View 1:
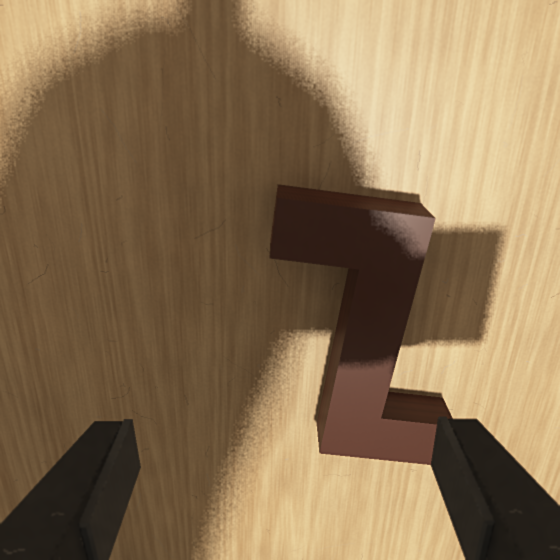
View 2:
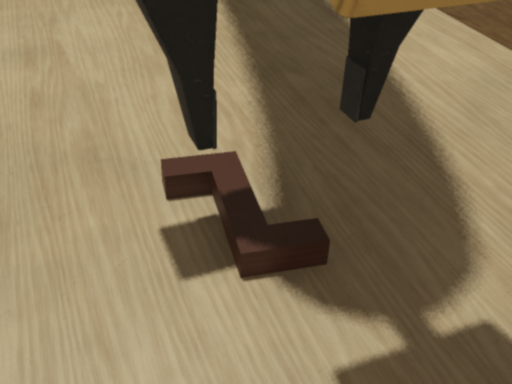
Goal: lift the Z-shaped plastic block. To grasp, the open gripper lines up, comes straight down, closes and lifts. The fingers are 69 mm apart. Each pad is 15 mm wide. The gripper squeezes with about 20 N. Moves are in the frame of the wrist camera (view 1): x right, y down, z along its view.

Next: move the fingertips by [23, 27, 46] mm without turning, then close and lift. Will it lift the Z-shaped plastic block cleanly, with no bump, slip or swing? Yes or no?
No

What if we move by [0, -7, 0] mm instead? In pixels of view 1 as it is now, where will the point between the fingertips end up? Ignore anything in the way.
[285, 410]
